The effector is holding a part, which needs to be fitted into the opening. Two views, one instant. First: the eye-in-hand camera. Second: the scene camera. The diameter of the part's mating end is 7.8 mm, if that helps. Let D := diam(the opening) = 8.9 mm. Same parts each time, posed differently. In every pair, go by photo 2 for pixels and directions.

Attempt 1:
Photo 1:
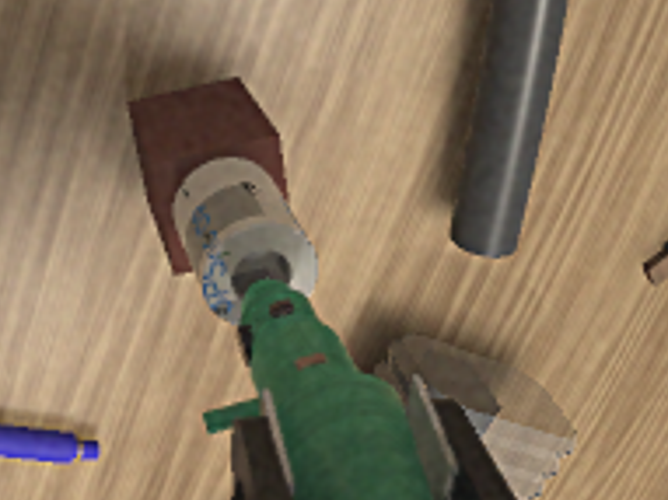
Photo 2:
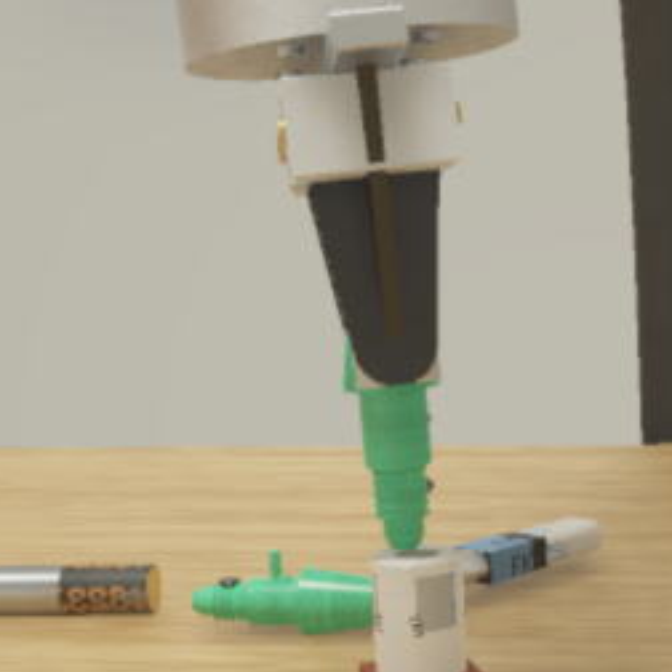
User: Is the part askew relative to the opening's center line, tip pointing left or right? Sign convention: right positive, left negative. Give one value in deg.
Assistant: 2

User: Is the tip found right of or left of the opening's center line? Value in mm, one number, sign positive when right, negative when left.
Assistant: -2.0

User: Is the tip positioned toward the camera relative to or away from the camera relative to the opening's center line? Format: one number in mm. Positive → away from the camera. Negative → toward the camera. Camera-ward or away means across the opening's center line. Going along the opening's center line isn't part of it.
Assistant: -0.1

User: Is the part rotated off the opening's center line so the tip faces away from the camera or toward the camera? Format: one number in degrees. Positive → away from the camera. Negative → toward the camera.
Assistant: 1

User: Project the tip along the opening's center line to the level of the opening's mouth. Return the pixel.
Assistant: (405, 554)

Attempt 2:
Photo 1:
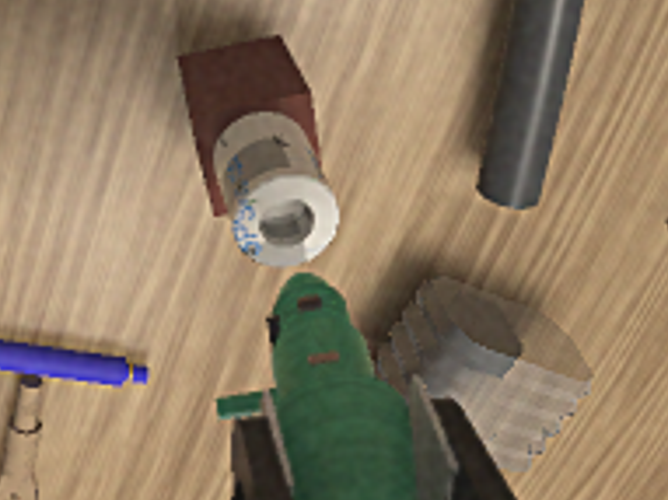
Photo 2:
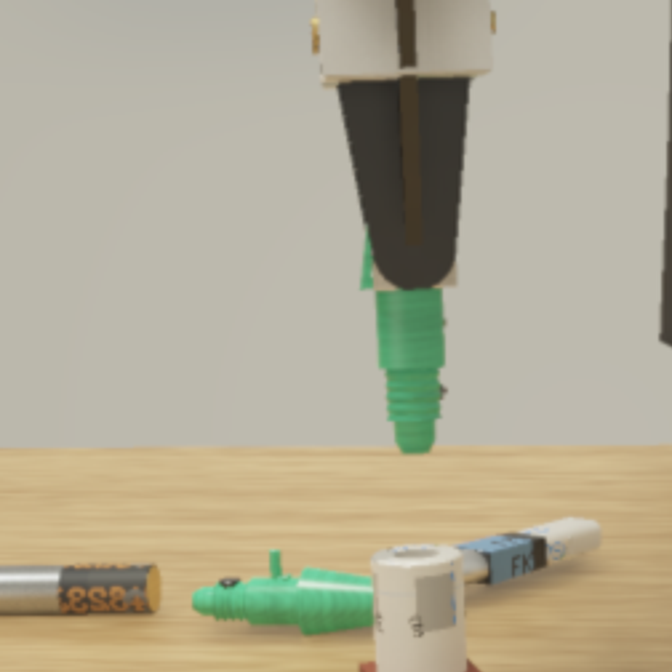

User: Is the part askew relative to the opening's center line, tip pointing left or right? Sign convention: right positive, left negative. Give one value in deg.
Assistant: 0

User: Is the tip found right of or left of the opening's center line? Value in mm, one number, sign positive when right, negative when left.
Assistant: 0.8

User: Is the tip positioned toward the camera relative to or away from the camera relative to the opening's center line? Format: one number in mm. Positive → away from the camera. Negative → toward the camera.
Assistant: 1.5

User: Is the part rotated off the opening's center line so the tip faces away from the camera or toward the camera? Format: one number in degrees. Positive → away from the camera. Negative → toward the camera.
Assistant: -4

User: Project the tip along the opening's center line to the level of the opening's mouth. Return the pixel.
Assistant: (420, 551)
